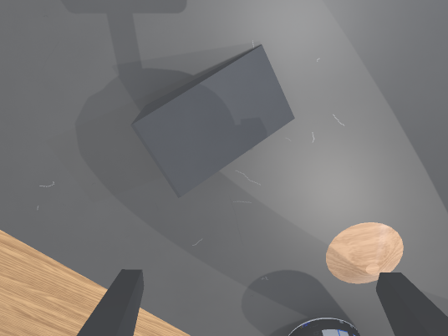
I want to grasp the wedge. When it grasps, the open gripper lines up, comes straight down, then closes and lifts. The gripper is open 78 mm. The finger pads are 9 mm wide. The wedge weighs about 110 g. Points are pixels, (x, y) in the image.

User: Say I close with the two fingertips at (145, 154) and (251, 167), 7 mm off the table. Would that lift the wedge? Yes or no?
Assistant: No
